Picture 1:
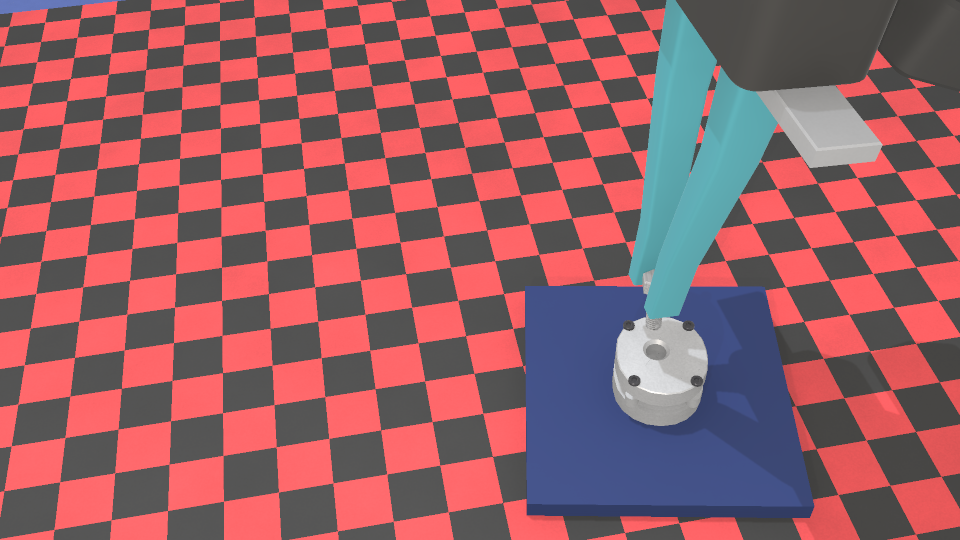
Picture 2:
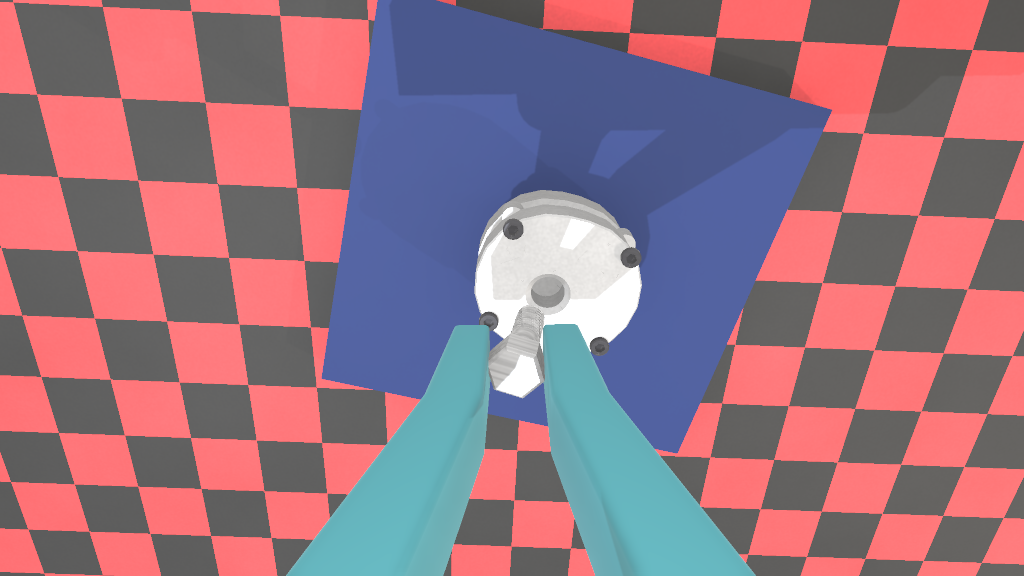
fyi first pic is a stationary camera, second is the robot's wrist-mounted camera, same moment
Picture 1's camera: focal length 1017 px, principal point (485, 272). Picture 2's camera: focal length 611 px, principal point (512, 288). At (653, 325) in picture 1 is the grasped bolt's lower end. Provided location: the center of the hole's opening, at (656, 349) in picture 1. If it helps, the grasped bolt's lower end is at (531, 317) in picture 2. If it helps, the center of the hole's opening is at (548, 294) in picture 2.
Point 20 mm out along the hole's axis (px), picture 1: (662, 314)
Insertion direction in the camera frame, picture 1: [0.02, 0.68, 0.73]
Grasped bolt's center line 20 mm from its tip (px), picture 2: (516, 365)
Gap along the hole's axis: 9.3 mm
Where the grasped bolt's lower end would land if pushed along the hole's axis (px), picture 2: (529, 298)
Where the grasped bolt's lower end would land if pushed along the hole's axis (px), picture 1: (650, 342)

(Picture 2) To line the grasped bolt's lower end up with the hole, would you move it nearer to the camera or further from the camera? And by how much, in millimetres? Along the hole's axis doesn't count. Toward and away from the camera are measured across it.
Nearer, 0.4 mm

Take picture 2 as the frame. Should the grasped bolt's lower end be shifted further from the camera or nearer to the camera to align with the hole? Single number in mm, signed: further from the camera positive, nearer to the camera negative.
-0.4

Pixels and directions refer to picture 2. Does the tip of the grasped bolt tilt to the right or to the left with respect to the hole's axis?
Right

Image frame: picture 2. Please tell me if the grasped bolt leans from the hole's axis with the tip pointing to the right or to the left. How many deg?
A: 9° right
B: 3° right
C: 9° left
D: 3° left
A

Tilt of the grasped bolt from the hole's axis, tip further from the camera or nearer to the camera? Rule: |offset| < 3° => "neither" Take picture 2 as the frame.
neither

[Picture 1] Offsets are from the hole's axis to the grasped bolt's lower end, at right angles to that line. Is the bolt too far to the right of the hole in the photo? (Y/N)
N

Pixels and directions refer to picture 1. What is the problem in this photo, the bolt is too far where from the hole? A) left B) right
A
